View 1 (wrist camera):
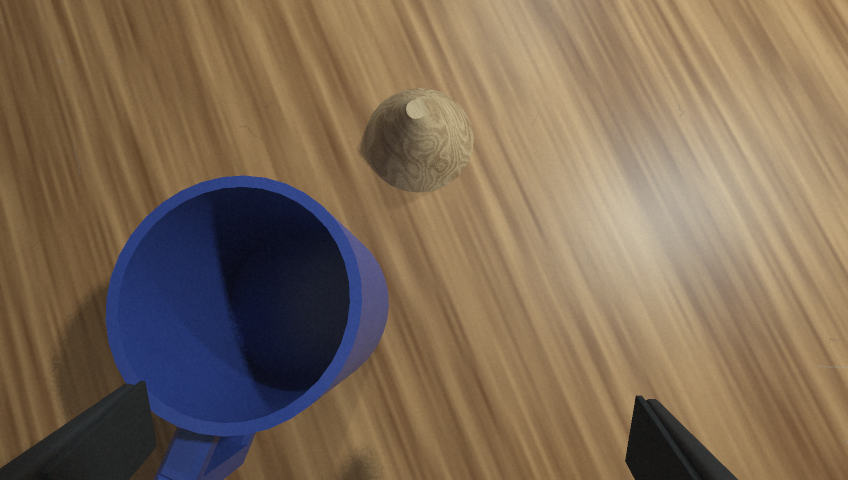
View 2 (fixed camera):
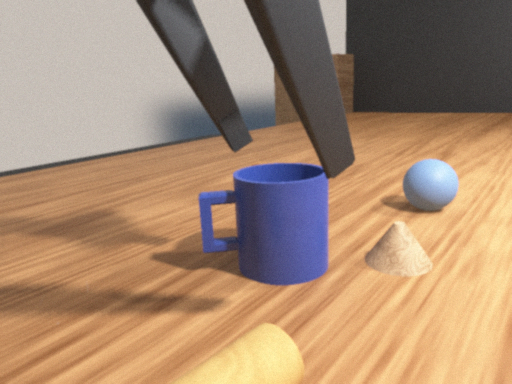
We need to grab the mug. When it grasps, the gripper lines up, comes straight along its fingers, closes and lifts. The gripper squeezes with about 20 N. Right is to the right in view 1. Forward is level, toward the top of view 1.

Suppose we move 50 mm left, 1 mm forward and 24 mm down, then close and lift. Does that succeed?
No

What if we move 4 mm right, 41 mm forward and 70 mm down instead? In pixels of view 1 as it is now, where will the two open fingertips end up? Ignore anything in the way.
[278, 265] and [556, 271]

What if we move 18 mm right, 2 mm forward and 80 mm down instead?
[317, 364] and [590, 372]
